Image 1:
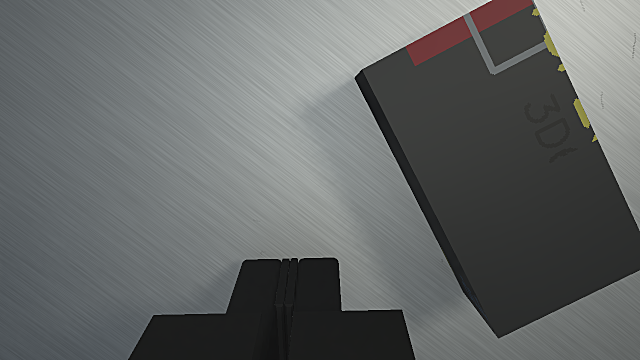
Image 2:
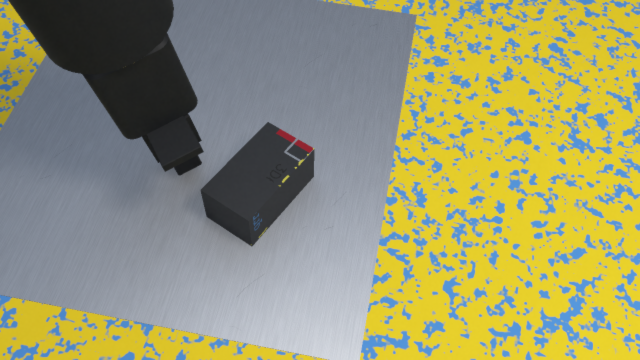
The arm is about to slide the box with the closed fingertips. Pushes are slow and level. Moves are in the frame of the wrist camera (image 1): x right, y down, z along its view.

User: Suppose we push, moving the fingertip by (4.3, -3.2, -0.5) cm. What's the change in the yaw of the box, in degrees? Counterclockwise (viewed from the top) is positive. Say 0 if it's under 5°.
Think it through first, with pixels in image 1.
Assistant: The push goes from (291, 287) to (461, 164).
In image 1, it goes mostly right.
The center of mass is at (489, 161). Projected to the push's height, it's at (478, 157).
The push's line passes through the center of mass.
Pushing right, through the center of mass, slides it with almost no turn.
Answer: 0
